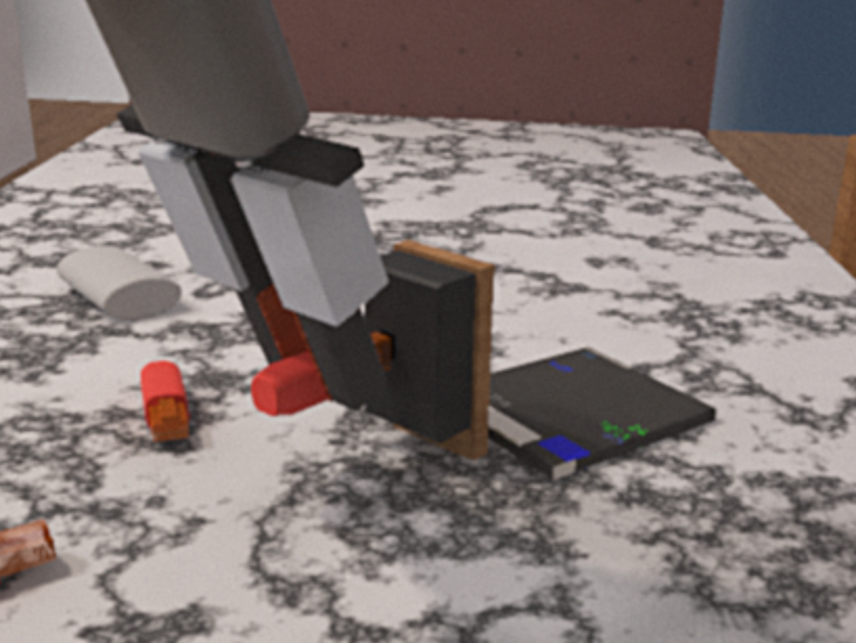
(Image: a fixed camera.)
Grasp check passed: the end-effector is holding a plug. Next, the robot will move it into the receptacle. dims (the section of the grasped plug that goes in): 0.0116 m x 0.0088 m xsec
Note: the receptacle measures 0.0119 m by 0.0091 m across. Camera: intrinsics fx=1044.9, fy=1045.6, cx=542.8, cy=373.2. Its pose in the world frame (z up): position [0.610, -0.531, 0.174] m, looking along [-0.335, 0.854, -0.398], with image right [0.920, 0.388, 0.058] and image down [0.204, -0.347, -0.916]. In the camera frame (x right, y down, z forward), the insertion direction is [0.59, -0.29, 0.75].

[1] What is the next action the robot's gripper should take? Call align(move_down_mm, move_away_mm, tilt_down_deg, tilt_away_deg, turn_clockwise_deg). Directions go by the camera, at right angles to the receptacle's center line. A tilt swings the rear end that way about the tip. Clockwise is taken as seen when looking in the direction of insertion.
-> align(0.0, 0.0, 0, 0, 0)

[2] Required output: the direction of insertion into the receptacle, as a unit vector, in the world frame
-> [0.24, 0.97, 0.00]

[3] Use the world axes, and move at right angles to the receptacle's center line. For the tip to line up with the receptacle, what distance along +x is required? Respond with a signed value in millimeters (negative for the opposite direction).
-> 0

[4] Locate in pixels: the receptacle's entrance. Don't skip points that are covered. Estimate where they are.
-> (388, 348)

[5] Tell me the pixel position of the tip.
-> (383, 350)

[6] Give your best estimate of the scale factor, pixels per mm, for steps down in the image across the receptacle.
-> 3.0

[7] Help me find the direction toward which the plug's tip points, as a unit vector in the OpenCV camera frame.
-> [0.59, -0.29, 0.75]

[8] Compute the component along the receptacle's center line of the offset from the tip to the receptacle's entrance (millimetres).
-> 2 mm

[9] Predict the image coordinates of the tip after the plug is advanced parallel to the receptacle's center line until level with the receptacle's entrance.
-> (388, 348)

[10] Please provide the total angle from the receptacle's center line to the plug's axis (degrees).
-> 0°
